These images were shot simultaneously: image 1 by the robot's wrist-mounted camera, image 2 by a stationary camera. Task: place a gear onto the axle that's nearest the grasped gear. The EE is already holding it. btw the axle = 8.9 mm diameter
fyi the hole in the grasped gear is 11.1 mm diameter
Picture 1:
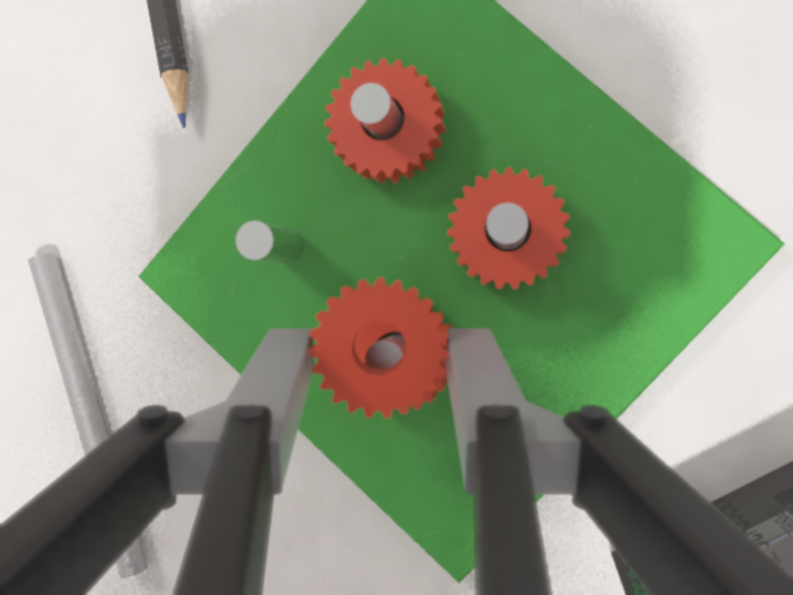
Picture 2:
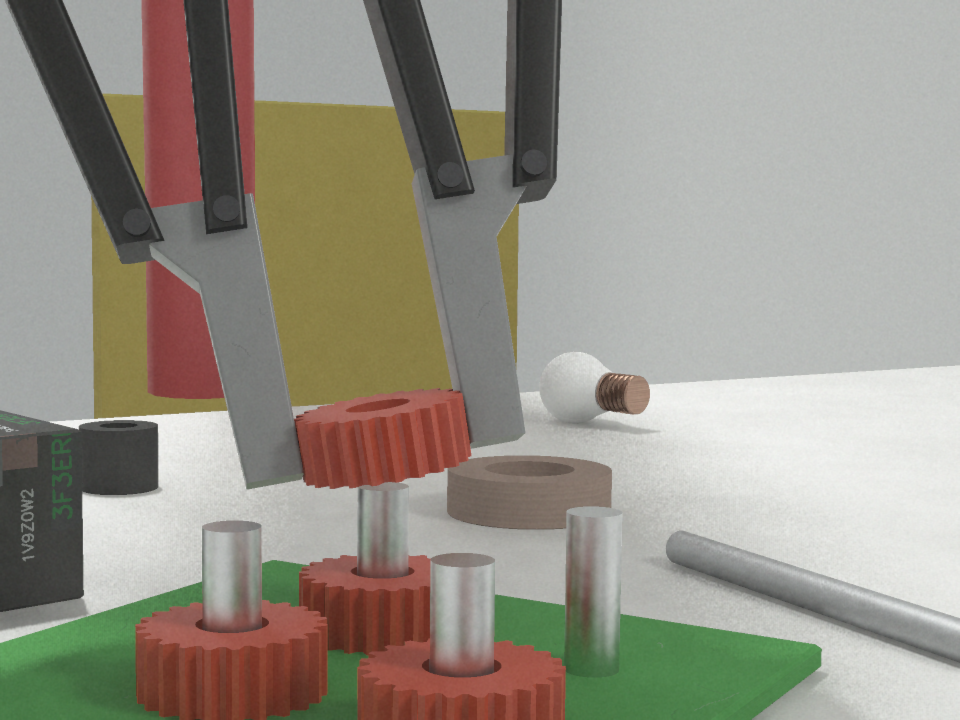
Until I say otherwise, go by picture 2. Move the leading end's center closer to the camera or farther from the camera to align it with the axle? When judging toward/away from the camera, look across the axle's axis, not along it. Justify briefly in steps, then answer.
Leading end at [387, 467], axle at [383, 486]
Gap along the axis ≈ 3.9 mm
Pushed straight on, it lands at [387, 490]
Its miss has a component of 4.2 px closer to the camera
Scale that way ≈ 1.06 px/mm
Offset = 4.2 / 1.06 = 4.0 mm
So: farther
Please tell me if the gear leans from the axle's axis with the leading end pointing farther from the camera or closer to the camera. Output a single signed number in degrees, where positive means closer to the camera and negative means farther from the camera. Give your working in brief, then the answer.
Leading end at [387, 467]
10 mm back along its center line: [378, 410]
If it were straight, that would be at [388, 409]
The difference has a component of 0.1 px closer to the camera
At about 0.78 px/mm, that's 0.1 / 0.78 = 0.1 mm
Its tail end leans asin(0.1 / 10) = 1° that way, so its leading end points farther from the camera
So: -1
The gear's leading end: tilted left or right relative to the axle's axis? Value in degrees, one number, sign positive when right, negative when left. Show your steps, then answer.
Leading end at [387, 467]
10 mm back along its center line: [378, 410]
If it were straight, that would be at [388, 409]
The difference has a component of 9.4 px left
At about 5.92 px/mm, that's 9.4 / 5.92 = 1.6 mm
Its tail end leans asin(1.6 / 10) = 9° that way, so its leading end points right
So: 9
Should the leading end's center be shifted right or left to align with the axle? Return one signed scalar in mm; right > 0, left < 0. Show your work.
Leading end at [387, 467], axle at [383, 486]
Gap along the axis ≈ 3.9 mm
Pushed straight on, it lands at [387, 490]
Its miss has a component of 4.6 px right
Scale that way ≈ 5.84 px/mm
Offset = 4.6 / 5.84 = 0.8 mm
So: -0.8
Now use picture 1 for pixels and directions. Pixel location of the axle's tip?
[384, 360]
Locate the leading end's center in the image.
[380, 343]
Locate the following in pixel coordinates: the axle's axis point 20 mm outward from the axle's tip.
[366, 370]
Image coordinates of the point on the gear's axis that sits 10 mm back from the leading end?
[379, 347]
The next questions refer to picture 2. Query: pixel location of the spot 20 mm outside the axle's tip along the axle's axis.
[383, 371]
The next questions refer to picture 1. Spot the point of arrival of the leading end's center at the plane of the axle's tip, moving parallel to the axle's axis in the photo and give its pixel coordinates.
[383, 342]
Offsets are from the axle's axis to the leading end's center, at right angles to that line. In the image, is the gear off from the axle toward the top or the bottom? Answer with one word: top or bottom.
top
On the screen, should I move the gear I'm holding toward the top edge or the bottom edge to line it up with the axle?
bottom
